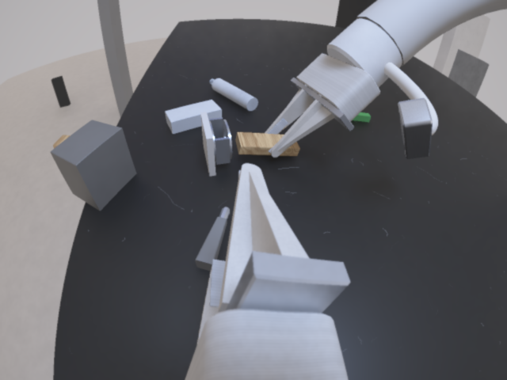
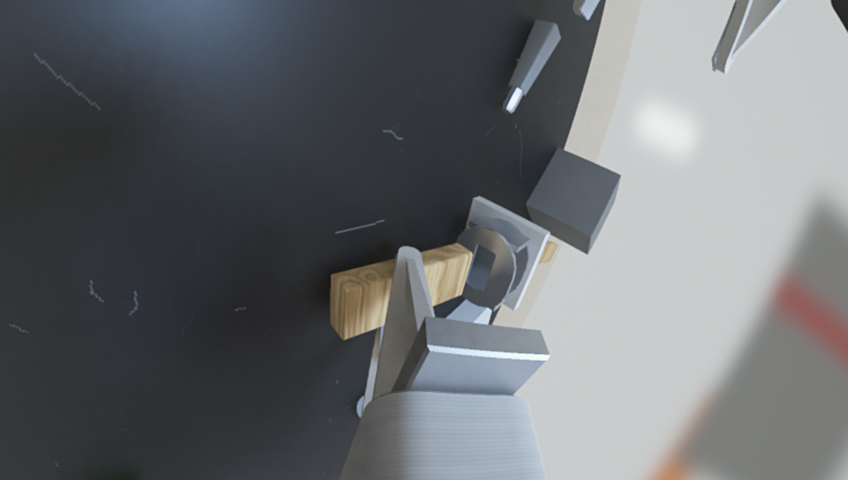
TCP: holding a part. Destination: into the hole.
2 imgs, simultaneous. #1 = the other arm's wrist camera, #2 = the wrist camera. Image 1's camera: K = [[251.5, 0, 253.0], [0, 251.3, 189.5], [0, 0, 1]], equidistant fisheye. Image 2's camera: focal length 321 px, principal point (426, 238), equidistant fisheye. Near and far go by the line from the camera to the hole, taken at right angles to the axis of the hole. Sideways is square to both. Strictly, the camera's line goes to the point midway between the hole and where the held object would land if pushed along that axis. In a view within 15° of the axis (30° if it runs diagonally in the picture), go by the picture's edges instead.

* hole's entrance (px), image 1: (227, 139)
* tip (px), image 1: (238, 142)
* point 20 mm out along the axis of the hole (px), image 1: (246, 136)
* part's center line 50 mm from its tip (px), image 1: (282, 144)
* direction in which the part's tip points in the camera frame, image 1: [-0.96, 0.01, -0.28]
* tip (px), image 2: (458, 269)
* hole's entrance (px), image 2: (480, 269)
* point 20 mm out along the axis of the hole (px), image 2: (456, 284)
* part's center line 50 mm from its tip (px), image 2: (371, 298)
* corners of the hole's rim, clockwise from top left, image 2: (476, 242), (496, 254), (482, 293), (465, 282)
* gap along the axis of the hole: 10.6 mm
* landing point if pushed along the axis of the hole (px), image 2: (470, 262)
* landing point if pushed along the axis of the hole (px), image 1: (228, 144)
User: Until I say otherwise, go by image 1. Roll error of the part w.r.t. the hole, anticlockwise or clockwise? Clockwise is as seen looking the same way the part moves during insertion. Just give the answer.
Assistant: anticlockwise
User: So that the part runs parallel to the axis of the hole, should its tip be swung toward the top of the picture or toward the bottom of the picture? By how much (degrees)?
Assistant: down, 9 deg
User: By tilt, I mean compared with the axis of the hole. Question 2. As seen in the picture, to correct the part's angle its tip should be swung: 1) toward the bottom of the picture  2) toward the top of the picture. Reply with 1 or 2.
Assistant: 1
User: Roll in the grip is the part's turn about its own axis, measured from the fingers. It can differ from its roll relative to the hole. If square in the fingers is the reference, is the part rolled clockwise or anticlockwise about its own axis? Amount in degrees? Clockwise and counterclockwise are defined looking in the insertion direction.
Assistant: anticlockwise, 10 deg
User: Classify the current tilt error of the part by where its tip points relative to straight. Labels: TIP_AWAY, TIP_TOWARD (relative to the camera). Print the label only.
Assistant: TIP_TOWARD
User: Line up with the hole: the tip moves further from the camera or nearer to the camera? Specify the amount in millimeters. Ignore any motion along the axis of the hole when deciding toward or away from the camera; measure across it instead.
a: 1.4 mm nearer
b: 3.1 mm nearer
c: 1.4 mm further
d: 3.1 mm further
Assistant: b
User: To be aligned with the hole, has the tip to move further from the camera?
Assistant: no
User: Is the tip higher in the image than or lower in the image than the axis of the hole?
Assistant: lower
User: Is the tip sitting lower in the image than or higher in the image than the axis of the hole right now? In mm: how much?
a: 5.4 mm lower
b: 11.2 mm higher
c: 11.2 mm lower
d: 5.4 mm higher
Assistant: a
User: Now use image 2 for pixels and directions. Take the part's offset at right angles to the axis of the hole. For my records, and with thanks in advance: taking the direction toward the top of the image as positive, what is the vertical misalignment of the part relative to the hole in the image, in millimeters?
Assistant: +5.6 mm
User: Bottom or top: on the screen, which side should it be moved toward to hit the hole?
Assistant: bottom
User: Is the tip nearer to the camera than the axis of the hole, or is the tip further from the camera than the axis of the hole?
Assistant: further
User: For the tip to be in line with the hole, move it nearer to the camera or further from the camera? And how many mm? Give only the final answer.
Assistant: nearer, 2.9 mm
